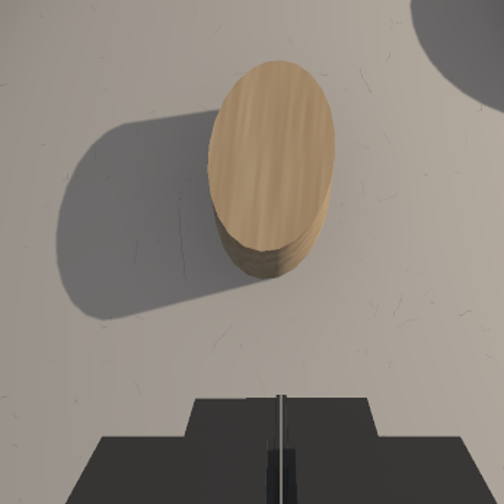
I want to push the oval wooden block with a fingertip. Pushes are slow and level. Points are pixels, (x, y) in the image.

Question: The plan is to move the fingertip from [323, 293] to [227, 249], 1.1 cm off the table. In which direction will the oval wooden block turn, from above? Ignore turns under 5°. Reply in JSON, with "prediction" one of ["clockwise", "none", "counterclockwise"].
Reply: {"prediction": "clockwise"}
